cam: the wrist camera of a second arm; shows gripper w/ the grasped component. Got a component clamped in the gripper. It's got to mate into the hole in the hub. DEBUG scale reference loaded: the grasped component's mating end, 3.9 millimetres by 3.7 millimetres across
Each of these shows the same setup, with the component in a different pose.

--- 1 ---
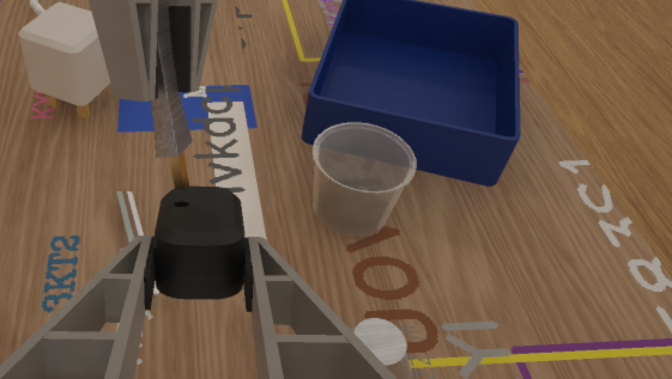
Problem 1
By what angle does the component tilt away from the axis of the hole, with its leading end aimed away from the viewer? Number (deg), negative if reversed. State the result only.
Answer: 0.6
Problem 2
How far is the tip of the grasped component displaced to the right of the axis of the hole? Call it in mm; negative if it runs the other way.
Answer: 0
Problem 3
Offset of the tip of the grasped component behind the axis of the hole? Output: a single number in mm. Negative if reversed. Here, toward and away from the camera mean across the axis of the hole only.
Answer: 4

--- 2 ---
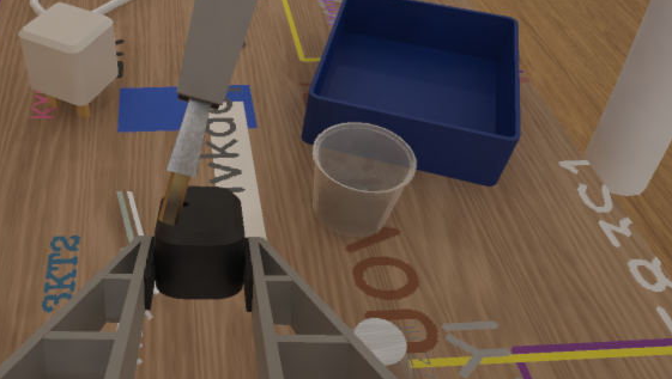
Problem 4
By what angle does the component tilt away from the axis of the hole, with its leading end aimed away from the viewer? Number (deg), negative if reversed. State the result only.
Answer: -16.0
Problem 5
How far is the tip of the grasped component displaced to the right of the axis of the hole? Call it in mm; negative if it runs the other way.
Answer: -3
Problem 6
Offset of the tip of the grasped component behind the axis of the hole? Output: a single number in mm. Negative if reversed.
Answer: -31

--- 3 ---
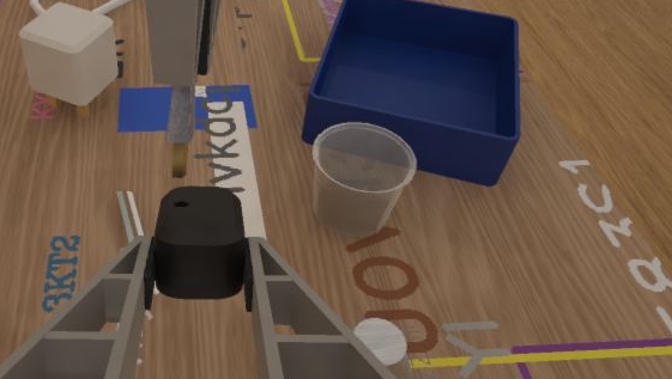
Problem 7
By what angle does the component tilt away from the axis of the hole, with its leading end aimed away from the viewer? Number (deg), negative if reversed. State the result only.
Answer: 1.2
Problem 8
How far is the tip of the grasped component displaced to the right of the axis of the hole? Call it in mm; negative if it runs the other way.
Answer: -1
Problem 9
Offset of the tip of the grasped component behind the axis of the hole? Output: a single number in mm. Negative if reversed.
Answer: 1

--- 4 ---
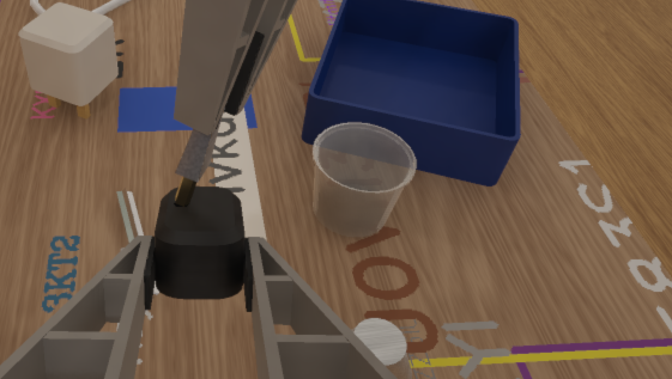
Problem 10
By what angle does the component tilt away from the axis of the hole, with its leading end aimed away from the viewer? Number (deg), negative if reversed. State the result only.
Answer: 11.5
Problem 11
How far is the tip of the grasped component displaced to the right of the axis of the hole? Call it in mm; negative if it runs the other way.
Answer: 0
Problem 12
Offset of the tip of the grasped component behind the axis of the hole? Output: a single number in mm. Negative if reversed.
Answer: -1

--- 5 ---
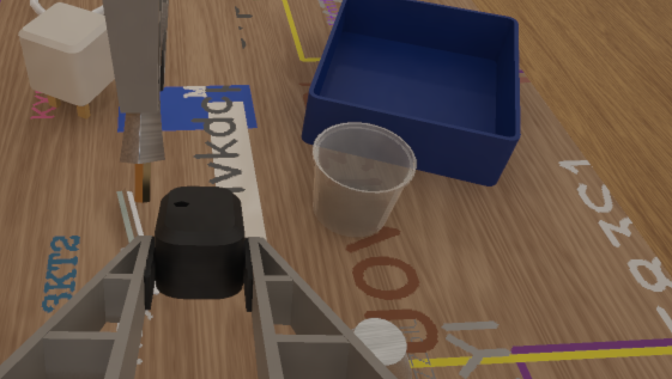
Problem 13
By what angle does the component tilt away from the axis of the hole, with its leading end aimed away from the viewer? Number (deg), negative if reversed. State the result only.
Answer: -11.2
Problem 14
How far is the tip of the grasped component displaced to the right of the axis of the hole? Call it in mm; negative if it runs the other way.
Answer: -10
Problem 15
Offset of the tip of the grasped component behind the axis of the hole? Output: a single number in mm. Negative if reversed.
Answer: 1

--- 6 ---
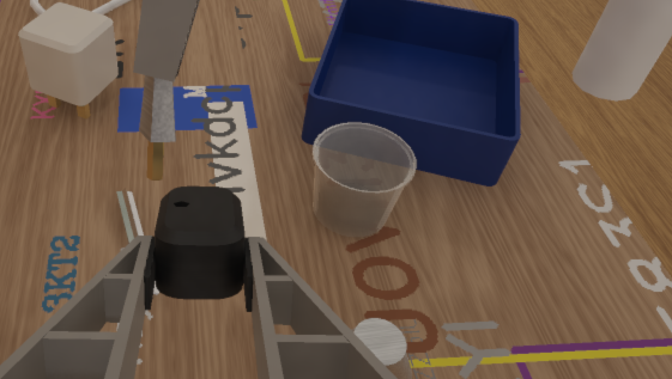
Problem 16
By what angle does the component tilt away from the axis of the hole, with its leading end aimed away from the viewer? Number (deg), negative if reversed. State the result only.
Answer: -1.8
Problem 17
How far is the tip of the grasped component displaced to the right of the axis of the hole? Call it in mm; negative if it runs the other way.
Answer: -6
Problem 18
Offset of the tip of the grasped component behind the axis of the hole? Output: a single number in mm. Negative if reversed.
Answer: -6
